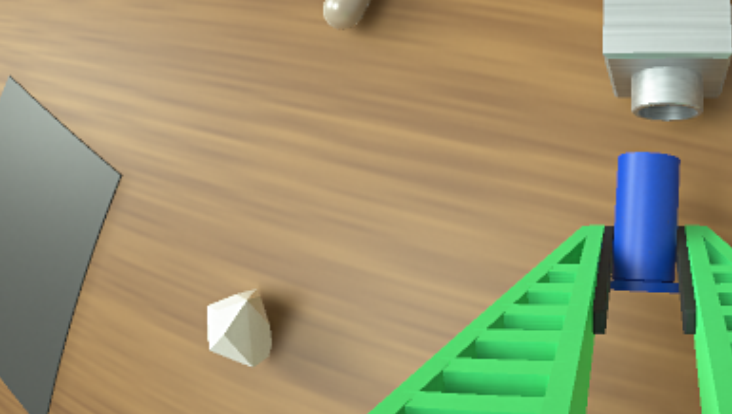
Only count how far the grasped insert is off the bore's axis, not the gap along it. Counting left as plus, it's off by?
4.2 mm
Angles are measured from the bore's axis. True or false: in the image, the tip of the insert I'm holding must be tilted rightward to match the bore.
False
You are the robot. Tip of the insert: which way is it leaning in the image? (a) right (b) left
a
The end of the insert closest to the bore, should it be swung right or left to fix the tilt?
It should be swung left.
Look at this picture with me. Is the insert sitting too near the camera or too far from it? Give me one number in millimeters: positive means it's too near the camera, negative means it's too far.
+16.9 mm
